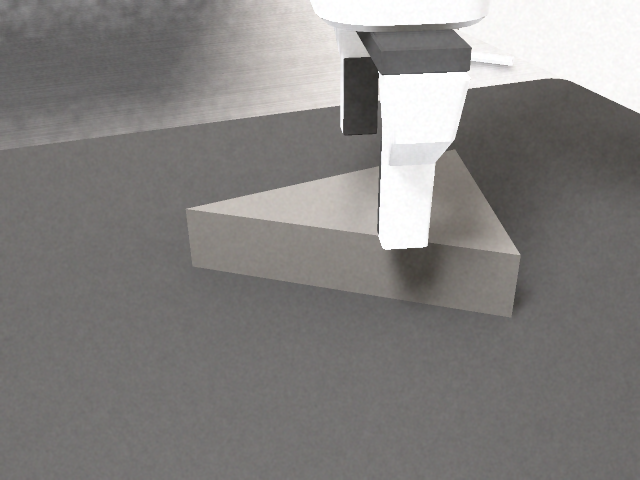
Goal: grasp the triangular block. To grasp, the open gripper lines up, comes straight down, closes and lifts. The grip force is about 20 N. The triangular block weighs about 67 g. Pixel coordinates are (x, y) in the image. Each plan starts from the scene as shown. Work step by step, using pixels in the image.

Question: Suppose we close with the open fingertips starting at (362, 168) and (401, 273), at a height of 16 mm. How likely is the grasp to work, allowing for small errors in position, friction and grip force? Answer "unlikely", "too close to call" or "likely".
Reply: Way in: clear.
The fingers overlap it by 5 mm from their tips.
Width at the pads: 52 mm
Once gripped, the pads press on it about 20° from head-on.
Weight: about 67 g
Center of mass: (384, 228), 2 mm horizontally from the middle of where it's gripped
The pads can hold that.
Answer: likely

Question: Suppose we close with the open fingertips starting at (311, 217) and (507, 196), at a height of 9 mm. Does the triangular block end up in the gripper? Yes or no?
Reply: Way in: a finger hits the triangular block at (310, 192).
Answer: No

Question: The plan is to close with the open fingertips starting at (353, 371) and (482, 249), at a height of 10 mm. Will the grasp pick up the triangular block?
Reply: Way in: a finger hits the triangular block at (470, 211).
Answer: No
